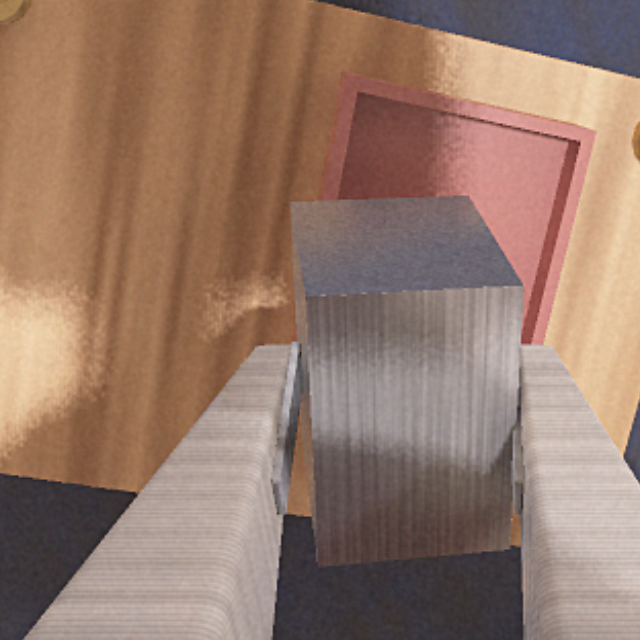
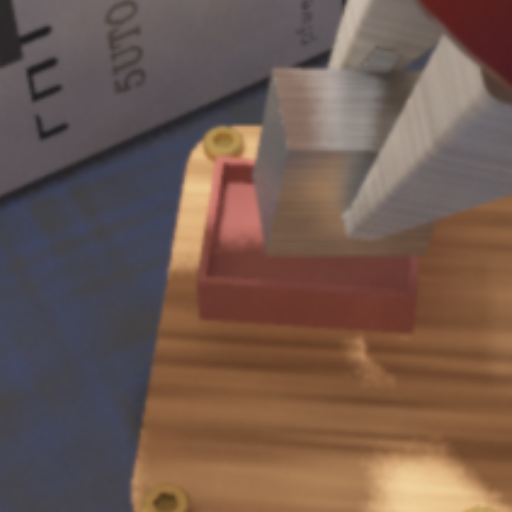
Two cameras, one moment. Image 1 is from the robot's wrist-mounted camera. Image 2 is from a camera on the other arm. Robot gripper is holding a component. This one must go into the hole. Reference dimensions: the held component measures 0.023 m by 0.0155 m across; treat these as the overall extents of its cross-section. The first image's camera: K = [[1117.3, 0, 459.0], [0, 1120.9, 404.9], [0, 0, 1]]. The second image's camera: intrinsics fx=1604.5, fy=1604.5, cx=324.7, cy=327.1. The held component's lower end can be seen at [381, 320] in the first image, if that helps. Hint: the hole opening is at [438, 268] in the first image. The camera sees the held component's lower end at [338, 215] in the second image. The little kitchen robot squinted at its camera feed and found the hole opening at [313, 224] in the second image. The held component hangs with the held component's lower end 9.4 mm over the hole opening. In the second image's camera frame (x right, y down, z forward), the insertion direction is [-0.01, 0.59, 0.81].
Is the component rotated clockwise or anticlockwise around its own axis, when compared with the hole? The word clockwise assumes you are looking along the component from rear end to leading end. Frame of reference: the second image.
Anticlockwise
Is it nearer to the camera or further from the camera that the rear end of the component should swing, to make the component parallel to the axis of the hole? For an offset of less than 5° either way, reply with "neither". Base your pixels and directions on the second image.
neither
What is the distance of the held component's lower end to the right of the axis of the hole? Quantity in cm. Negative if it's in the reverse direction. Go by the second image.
0.37
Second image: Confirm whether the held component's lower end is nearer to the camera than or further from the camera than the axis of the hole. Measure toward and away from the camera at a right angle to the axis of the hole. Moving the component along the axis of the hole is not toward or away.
Nearer
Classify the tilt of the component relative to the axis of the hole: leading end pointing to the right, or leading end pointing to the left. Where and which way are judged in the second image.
Left
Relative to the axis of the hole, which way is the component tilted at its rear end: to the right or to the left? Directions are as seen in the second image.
Right
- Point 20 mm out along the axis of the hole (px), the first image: [471, 318]
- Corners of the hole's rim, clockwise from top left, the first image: [357, 91], [581, 141], [511, 425], [301, 390]
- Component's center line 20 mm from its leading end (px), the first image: [414, 428]
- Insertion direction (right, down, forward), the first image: [-0.15, -0.32, 0.94]
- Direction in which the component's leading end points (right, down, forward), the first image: [-0.18, -0.47, 0.86]
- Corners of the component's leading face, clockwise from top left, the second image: [252, 175], [405, 176], [425, 255], [266, 256]
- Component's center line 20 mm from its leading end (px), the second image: [364, 113]
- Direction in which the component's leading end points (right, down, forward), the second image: [-0.17, 0.63, 0.76]
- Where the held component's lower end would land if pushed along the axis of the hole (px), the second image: [337, 256]
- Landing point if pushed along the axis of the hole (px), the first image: [373, 297]
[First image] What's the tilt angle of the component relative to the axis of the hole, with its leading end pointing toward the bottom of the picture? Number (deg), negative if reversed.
-10
